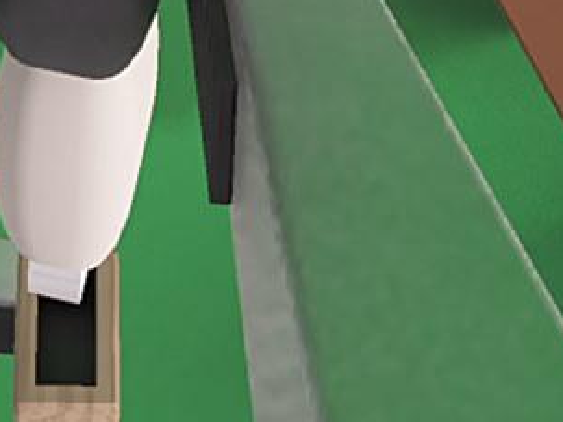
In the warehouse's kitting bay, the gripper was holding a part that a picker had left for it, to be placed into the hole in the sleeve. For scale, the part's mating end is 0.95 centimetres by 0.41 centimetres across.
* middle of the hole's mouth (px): [66, 324]
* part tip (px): [66, 246]
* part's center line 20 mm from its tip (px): [75, 96]
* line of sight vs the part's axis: 31°
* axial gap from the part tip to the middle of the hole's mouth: 10.2 mm
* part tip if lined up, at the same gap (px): [66, 264]
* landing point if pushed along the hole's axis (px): [67, 306]

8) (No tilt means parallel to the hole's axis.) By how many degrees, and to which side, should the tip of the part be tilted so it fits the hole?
2° to the right

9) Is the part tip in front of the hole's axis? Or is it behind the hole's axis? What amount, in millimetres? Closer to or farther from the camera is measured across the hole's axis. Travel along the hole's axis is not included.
1.6 mm behind

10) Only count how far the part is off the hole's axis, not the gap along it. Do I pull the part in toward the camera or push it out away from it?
Pull it in toward the camera, 1.6 mm.

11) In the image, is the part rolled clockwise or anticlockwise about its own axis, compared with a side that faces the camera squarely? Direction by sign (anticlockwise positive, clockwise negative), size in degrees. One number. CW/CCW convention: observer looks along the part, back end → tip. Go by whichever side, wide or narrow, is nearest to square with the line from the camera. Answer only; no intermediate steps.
-9

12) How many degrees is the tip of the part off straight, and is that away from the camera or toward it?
2°, toward the camera

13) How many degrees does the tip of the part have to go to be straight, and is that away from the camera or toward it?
2°, away from the camera

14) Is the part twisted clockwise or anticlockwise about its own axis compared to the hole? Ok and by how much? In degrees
12° clockwise

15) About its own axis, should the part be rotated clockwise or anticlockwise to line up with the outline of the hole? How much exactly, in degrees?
12° anticlockwise
